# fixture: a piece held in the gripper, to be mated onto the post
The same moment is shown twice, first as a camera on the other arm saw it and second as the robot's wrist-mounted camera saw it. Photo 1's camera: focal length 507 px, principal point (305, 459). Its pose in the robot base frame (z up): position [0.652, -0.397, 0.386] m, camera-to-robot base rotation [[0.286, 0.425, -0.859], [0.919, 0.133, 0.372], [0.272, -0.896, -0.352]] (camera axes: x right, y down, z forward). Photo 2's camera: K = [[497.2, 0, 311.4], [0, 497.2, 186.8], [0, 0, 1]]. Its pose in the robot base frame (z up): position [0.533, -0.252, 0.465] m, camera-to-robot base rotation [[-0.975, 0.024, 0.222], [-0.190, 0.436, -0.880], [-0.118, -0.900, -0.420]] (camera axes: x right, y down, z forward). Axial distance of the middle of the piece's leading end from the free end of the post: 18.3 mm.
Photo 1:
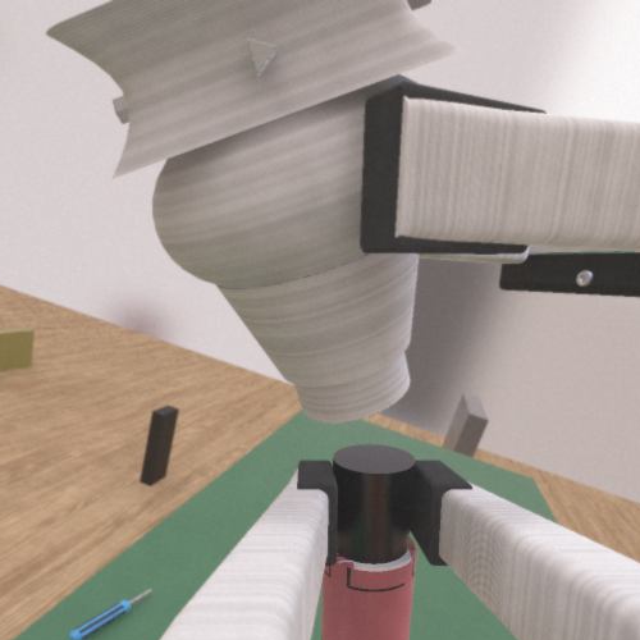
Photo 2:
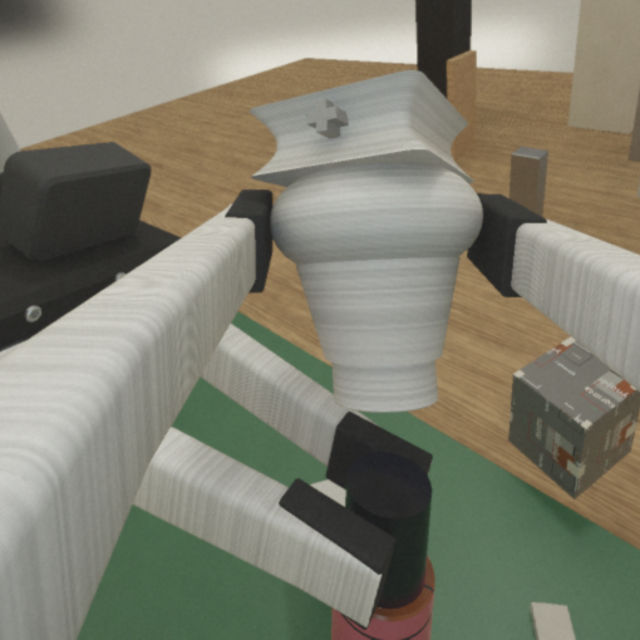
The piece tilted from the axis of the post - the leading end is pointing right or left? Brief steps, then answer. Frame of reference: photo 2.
Leading end at (385, 398)
50 mm back along its center line: (372, 204)
If it were straight, that would be at (395, 207)
The difference has a component of 25.6 px left
At about 3.98 px/mm, that's 25.6 / 3.98 = 6.4 mm
Its tail end leans asin(6.4 / 50) = 7° that way, so its leading end points right
Final answer: Right

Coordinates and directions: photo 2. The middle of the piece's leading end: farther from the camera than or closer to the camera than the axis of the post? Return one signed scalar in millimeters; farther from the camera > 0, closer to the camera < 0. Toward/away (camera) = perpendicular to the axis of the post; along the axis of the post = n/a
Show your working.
Photo 2: leading end at (385, 398), post at (388, 482)
Photo 1: leading end at (354, 392), post at (373, 457)
Let g be the gap along the axis, d the offset away from photo 2's camera, and s the offset to the right in photo 2
s ≈ -1.9 mm
In photo 2 it looks 18.3 mm out along the axis: 0.75 g + 0.66 d + 0.01 s = 18.3
In photo 1 it looks 15.4 mm out along the axis: 0.93 g - 0.16 d + 0.32 s = 15.4
Solving: g = 18.4 mm, d = 6.9 mm
Final answer: 6.9

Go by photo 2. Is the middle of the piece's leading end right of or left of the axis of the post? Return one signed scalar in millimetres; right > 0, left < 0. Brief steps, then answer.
Leading end at (385, 398), post at (388, 482)
Gap along the axis ≈ 18.3 mm
Pushed straight on, it lands at (382, 461)
Its miss has a component of 7.6 px left
Scale that way ≈ 4.0 px/mm
Offset = 7.6 / 4.0 = 1.9 mm
Final answer: -1.9

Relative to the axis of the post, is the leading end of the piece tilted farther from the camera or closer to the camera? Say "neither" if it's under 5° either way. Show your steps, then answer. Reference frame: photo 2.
If it were straight, the piece would be seen about 56° from end-on
It's seen about 77° from end-on
Its tail end leans 77 - 56 = 21° farther from the camera, so its leading end points closer to the camera
Final answer: Closer
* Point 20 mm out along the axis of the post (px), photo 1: (377, 381)
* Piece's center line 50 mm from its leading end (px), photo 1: (291, 158)
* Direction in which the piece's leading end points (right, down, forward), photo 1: [0.29, 0.78, 0.55]
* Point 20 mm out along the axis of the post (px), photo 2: (392, 410)
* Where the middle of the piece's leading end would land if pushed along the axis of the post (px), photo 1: (352, 463)
